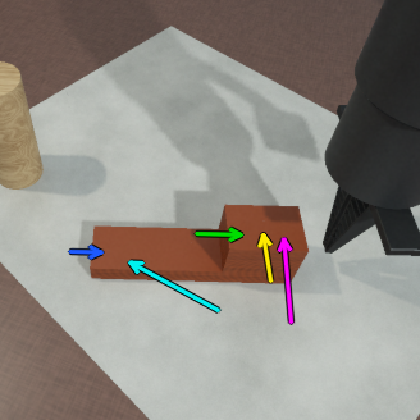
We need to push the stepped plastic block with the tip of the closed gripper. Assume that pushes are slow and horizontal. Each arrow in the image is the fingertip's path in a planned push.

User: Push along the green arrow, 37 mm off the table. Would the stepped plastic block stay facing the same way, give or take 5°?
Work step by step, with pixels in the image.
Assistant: The push goes from (196, 233) to (240, 234).
In the image, it goes mostly right.
The center of mass is at (218, 248). Projected to the push's height, it's at (222, 234).
The push's line passes through the center of mass.
Pushing right, through the center of mass, slides it with almost no turn.
Answer: Yes.
